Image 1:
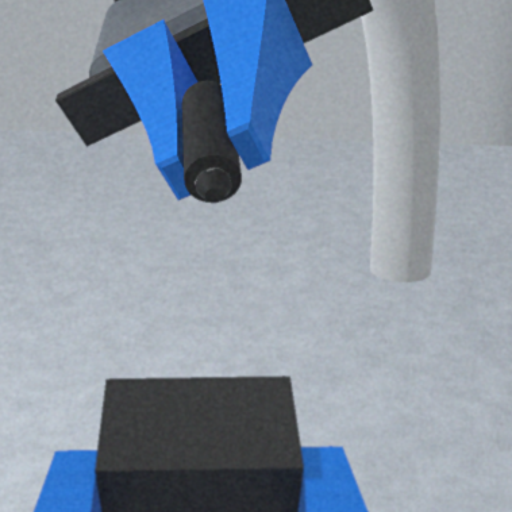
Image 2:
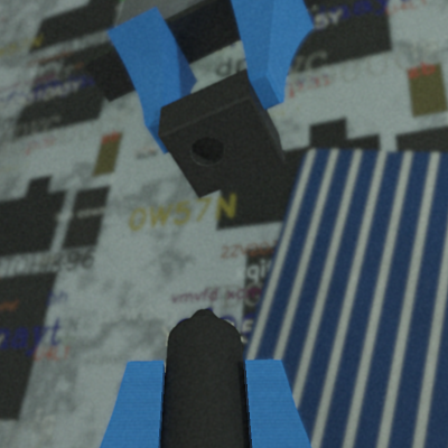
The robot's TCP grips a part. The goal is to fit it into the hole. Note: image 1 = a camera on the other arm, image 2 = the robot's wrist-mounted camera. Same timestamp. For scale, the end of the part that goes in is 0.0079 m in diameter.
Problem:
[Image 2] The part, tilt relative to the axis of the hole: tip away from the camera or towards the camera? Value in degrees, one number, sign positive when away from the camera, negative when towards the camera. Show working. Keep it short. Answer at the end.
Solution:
If it were straight, the part would be seen about 49° from end-on
It's seen about 46° from end-on
Its back end leans 49 - 46 = 3° towards the camera, so its tip points away from the camera
Answer: 3
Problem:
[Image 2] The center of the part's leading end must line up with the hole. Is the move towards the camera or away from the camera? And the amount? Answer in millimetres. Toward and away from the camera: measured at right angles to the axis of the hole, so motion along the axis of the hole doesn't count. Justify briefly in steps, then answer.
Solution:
Image 2: tip at (204, 316), hole at (207, 151)
Image 1: tip at (214, 195), hole at (222, 418)
Let g be the gap along the axis, d the offset away from image 2's camera, and s the offset to the right in image 2
s ≈ -1.3 mm
In image 2 it looks 29.8 mm out along the axis: 0.54 g + 0.84 d + 0.01 s = 29.8
In image 1 it looks 46.5 mm out along the axis: 0.78 g - 0.58 d - 0.25 s = 46.5
Solving: g = 57.9 mm, d = -1.7 mm
Answer: 1.7 mm away
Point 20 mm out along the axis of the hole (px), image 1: (218, 326)
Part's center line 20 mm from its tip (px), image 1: (210, 145)
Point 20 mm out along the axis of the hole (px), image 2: (208, 197)
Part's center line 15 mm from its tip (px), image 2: (204, 385)
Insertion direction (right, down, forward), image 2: [0.00, -0.57, 0.82]
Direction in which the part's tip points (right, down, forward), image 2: [0.00, -0.52, 0.85]
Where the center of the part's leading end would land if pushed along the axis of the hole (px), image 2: (202, 145)
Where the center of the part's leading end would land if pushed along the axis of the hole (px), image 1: (225, 408)
